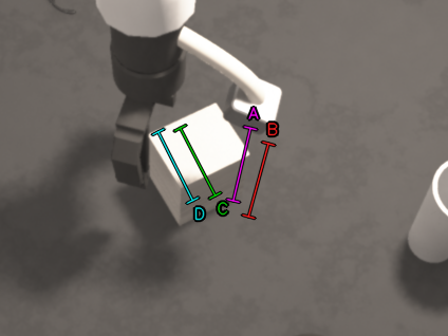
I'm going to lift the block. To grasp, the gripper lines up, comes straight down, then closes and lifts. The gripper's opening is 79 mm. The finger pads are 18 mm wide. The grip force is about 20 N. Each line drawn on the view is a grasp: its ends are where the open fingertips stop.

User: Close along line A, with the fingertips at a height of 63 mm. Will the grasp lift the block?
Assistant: No
